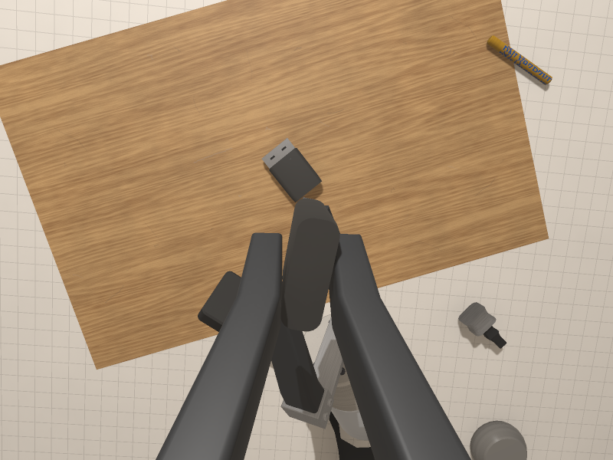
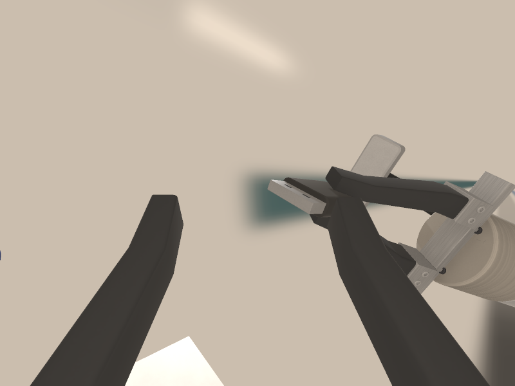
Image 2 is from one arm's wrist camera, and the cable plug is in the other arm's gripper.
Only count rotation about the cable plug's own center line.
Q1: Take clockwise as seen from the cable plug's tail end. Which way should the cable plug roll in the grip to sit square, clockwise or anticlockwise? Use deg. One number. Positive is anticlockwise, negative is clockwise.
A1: +10
